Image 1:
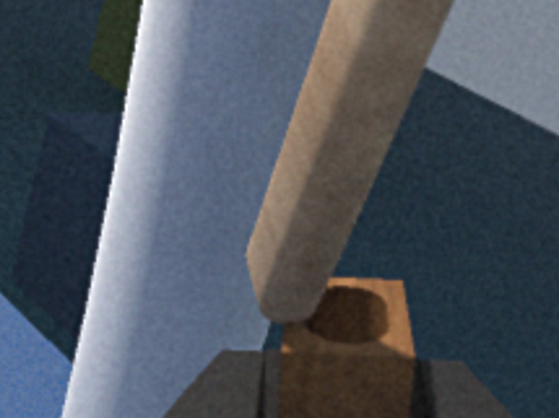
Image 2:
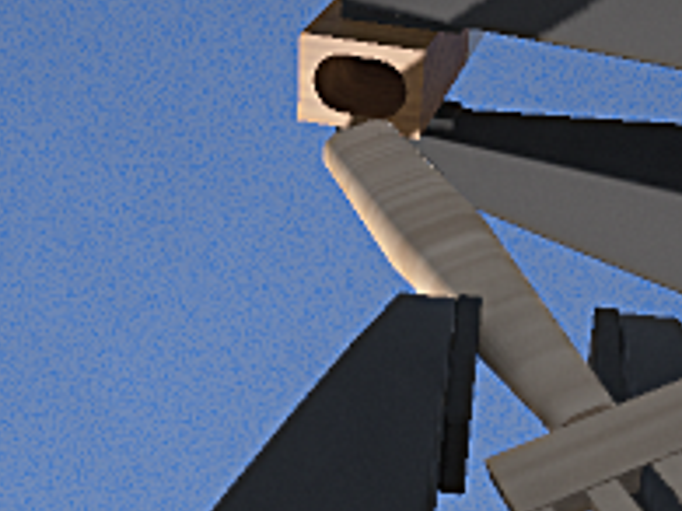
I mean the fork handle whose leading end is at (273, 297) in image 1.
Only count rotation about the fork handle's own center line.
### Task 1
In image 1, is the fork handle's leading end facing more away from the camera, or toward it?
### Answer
Away
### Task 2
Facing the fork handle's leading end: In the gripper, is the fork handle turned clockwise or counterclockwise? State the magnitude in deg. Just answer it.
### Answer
22° clockwise
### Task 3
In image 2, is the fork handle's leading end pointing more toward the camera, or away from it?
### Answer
Away
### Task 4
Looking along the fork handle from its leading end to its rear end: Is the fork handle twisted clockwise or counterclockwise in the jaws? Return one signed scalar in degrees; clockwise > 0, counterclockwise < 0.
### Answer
22
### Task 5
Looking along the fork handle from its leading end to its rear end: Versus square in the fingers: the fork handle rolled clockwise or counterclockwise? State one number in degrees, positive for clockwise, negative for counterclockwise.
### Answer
22
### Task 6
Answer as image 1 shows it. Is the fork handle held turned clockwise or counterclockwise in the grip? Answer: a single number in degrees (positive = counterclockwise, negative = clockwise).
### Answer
22
